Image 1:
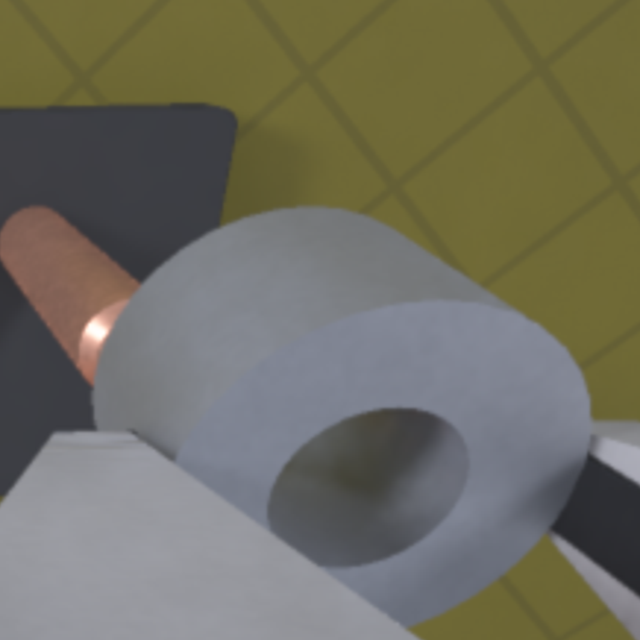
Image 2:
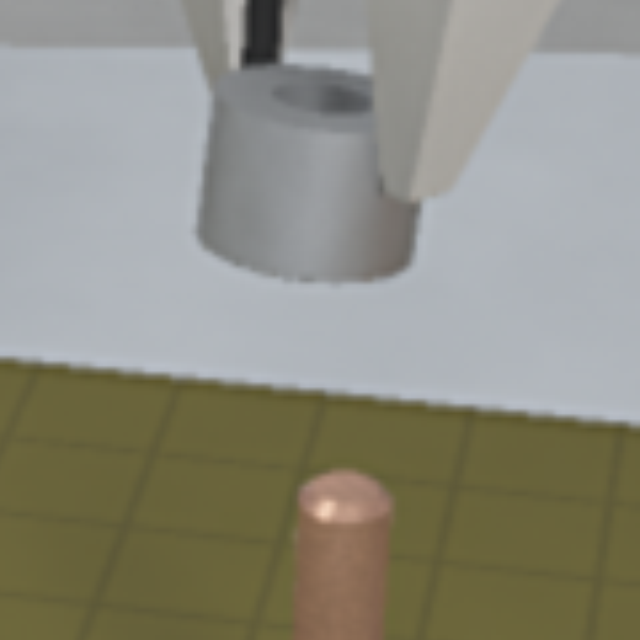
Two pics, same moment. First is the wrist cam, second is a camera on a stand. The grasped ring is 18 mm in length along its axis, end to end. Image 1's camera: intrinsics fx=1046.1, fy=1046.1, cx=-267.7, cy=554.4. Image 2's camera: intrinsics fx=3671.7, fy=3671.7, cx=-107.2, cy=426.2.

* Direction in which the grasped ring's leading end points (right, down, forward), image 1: [0.04, -0.57, 0.82]
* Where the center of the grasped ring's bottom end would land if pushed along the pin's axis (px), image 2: (290, 509)
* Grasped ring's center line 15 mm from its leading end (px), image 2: (321, 119)
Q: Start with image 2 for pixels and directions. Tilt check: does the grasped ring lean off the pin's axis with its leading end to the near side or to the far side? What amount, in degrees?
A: Near side, 6°
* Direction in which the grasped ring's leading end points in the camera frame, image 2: [-0.09, 0.92, 0.38]
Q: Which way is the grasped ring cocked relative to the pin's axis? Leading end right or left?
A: Left
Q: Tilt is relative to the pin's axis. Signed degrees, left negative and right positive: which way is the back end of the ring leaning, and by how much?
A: +5°
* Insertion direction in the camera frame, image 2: [0.01, 0.88, 0.47]
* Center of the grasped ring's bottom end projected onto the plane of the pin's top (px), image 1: (138, 271)
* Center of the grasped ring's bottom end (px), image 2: (303, 246)
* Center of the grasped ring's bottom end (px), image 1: (259, 370)
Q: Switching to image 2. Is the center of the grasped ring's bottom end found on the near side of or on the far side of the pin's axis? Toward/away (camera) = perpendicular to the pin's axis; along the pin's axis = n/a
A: Near side
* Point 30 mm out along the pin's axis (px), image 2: (359, 260)
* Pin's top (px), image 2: (346, 487)
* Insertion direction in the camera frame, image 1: [0.08, -0.46, 0.89]
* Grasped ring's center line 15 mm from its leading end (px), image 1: (348, 471)
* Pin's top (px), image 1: (134, 352)
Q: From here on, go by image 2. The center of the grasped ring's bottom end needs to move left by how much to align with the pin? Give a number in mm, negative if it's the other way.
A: -6.3
